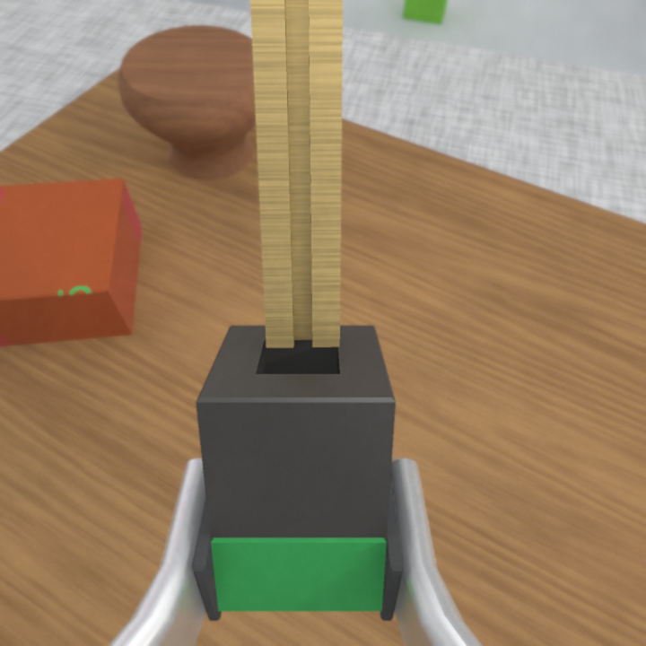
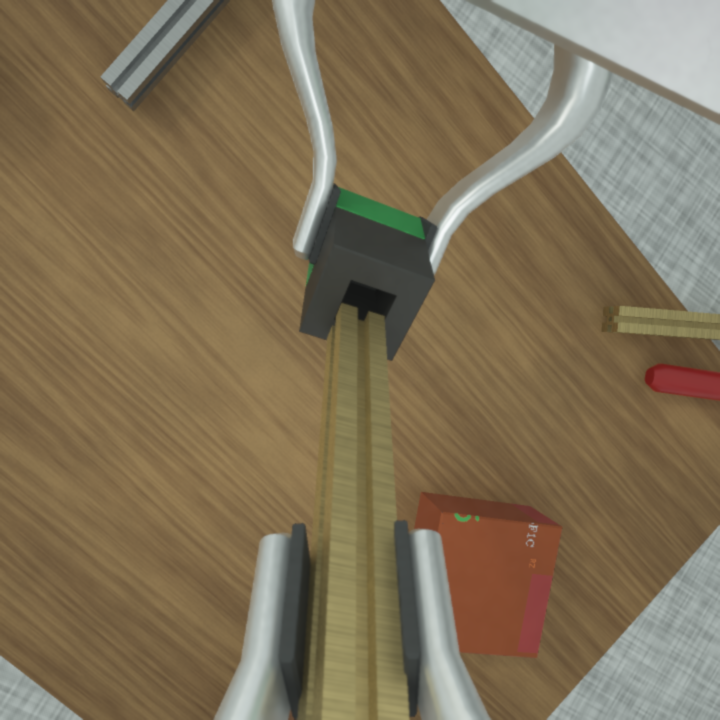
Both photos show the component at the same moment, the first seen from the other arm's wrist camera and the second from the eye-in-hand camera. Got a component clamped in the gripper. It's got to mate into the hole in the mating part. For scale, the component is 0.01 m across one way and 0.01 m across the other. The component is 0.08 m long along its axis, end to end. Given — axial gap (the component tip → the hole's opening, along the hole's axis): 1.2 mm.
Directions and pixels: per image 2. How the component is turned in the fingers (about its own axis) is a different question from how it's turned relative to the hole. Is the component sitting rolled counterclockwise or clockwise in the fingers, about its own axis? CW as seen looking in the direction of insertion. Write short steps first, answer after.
Across its tip, its midline runs from (334, 320) to (376, 333)
Square in the fingers, that would run from (333, 327) to (377, 326)
So it's rolled about 22° clockwise
So: Clockwise
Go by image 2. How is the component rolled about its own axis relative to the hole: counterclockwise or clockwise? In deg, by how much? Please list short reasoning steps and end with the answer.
Across its tip, its midline runs from (334, 320) to (376, 333)
Matched to the hole, that would run from (334, 320) to (375, 333)
So it's rolled about 1° counterclockwise
So: Counterclockwise, 1 degree
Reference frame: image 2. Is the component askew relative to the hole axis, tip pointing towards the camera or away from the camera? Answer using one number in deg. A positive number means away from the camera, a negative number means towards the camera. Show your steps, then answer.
Tip at (355, 327)
50 mm back along its center line: (353, 515)
If it were straight, that would be at (355, 508)
The difference has a component of 7.3 px away from the camera
At about 4.18 px/mm, that's 7.3 / 4.18 = 1.7 mm
Its tail end leans asin(1.7 / 50) = 2° that way, so its tip points towards the camera
So: -2
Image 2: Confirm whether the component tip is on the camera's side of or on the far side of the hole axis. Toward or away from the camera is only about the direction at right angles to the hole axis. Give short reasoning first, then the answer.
Image 2: tip at (355, 327), hole at (364, 307)
Image 1: tip at (303, 334), hole at (299, 355)
Let g be the gap along the axis, d the offset away from image 2's camera, and s the offset to the right in image 2
s ≈ -2.2 mm
In image 2 it looks 4.3 mm out along the axis: 0.52 g + 0.86 d + 0.01 s = 4.3
In image 1 it looks 3.2 mm out along the axis: 0.9 g + 0.41 d - 0.15 s = 3.2
Solving: g = 1.2 mm, d = 4.3 mm
So: Far side
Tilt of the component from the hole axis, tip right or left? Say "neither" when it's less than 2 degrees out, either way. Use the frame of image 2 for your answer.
neither
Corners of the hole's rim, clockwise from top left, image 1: (264, 340), (337, 340), (340, 374), (255, 374)
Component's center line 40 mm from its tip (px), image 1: (297, 17)
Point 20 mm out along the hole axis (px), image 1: (296, 208)
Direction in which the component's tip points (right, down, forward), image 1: [0.01, 0.94, 0.34]
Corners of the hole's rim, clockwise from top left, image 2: (350, 279), (397, 295), (378, 334), (333, 319)
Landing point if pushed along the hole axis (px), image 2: (355, 324)
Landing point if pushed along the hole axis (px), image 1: (303, 341)
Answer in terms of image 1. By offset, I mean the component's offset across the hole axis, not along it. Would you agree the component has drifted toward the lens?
No
